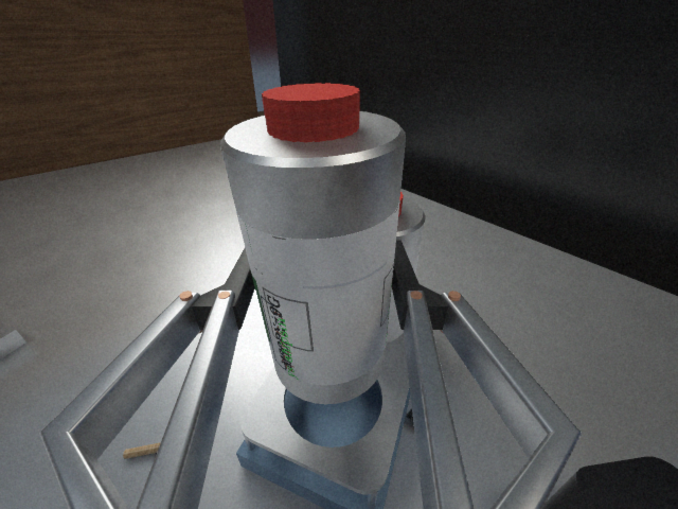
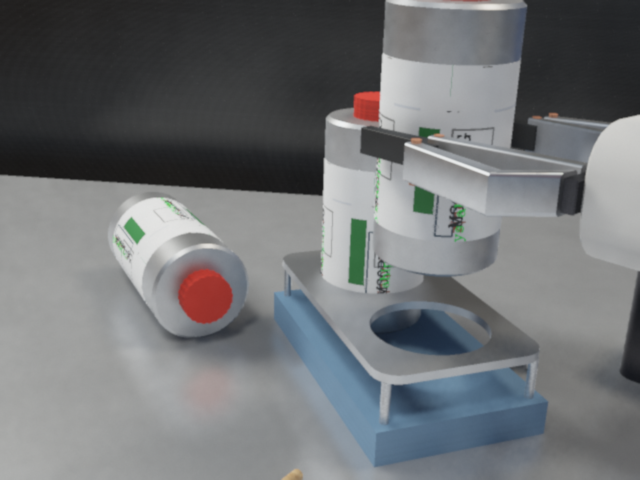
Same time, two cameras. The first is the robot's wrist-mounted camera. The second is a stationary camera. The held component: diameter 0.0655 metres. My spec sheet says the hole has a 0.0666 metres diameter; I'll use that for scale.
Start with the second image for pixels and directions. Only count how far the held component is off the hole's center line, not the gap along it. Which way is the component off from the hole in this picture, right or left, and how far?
Left, 1.2 mm
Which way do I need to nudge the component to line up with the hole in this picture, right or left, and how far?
Right, 1.2 mm
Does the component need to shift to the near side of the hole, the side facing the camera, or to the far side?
far
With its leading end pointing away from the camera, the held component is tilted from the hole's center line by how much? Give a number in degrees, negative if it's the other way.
2
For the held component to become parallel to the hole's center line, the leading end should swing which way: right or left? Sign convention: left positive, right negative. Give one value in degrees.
0
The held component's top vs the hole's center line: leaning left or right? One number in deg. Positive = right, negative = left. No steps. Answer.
0
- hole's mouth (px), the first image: (333, 394)
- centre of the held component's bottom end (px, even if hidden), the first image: (329, 352)
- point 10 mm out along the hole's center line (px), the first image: (332, 386)
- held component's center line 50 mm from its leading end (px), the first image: (325, 291)
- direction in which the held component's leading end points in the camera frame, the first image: [0.03, 0.81, 0.59]
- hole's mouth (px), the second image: (429, 326)
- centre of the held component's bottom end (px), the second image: (433, 252)
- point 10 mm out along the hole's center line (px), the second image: (431, 309)
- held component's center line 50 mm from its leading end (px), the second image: (441, 161)
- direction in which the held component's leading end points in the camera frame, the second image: [-0.03, 0.93, 0.37]
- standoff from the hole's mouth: 43.9 mm
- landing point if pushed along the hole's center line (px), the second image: (427, 327)
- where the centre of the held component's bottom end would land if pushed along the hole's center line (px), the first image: (330, 394)
